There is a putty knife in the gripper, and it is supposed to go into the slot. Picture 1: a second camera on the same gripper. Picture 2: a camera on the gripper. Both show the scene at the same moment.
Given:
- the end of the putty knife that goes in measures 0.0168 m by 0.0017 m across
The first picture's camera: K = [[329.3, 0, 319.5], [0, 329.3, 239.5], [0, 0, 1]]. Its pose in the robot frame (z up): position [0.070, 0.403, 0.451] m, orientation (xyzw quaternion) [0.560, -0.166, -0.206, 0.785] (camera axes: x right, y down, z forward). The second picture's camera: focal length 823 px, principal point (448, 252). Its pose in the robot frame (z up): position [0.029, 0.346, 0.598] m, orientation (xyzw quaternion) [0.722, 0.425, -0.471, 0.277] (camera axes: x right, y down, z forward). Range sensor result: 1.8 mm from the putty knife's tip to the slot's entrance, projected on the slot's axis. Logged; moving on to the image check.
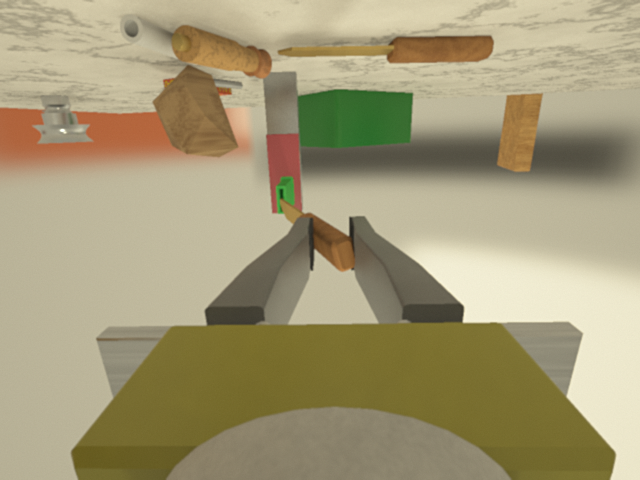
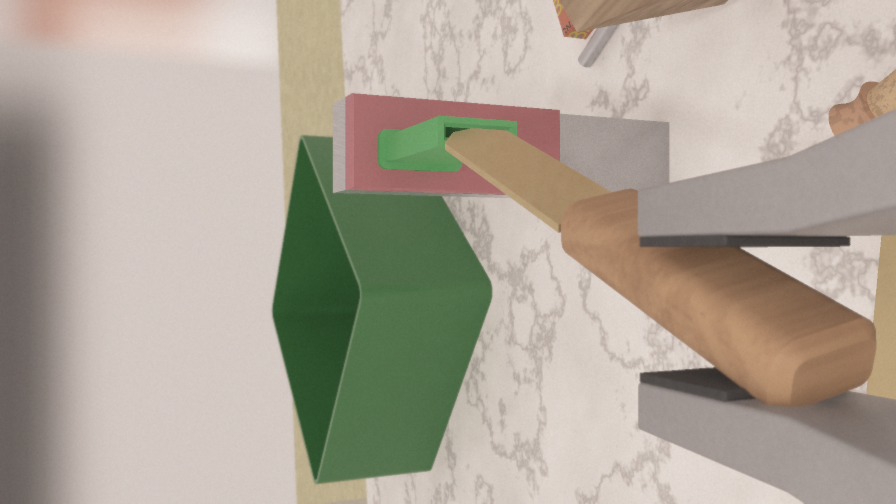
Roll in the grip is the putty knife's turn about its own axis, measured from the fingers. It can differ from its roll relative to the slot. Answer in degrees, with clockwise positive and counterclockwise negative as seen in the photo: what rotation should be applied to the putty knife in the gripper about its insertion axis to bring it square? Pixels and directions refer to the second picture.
+14.2°
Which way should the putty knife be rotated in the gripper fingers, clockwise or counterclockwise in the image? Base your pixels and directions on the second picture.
Clockwise
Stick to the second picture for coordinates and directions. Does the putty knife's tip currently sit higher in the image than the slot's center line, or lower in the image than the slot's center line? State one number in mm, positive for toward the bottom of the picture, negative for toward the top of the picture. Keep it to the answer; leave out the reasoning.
-1.6
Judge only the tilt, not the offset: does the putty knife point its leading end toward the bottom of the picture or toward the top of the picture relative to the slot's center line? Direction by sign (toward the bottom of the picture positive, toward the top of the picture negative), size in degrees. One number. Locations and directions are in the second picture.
-21.4
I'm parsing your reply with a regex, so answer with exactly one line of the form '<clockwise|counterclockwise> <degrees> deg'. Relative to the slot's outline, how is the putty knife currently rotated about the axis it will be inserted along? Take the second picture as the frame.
counterclockwise 14.1 deg
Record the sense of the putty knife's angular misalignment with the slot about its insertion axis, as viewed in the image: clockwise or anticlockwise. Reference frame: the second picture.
anticlockwise
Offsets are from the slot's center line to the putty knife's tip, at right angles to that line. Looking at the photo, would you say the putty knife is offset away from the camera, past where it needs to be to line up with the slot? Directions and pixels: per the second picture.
No
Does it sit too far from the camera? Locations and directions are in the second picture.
No.
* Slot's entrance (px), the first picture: (281, 200)
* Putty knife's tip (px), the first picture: (281, 206)
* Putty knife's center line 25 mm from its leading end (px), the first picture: (290, 213)
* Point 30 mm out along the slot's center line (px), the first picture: (275, 208)
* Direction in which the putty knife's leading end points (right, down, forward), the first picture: [-0.36, -0.28, 0.89]
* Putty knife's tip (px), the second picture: (463, 131)
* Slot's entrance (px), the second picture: (478, 133)
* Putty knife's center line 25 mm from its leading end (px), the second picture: (506, 159)
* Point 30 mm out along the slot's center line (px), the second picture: (536, 116)
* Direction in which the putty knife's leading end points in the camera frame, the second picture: [-0.38, -0.38, 0.84]
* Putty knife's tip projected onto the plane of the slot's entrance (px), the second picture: (460, 132)
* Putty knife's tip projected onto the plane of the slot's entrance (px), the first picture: (282, 206)
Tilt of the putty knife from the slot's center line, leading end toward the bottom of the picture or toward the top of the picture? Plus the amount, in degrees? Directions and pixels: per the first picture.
Down, 1.1°
